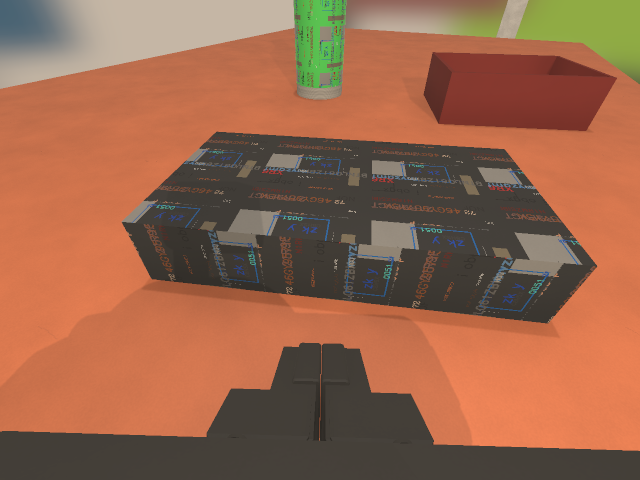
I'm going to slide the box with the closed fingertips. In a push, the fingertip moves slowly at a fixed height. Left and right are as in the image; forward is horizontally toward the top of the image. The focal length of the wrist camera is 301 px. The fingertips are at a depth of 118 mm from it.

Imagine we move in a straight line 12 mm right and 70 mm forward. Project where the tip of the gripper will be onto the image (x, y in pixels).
(342, 250)

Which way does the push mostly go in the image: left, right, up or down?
up

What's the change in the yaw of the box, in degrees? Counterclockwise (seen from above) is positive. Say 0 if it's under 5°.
0
